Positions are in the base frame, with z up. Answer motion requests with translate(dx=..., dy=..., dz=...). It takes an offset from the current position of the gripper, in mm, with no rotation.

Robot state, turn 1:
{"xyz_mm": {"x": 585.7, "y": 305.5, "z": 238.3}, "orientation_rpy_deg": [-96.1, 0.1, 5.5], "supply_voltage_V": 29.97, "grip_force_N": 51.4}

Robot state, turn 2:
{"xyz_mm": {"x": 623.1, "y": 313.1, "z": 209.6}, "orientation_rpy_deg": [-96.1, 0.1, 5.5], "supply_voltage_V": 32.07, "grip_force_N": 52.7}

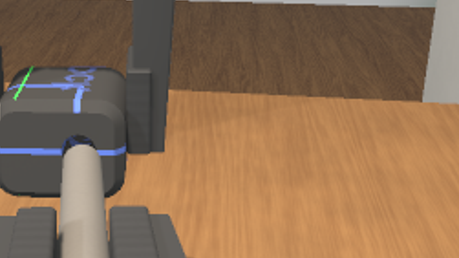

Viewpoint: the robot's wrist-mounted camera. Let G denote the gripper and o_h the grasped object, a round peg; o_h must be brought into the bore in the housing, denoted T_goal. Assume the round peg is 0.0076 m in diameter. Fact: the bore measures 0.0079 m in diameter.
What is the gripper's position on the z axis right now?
209.6
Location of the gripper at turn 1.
{"x": 585.7, "y": 305.5, "z": 238.3}
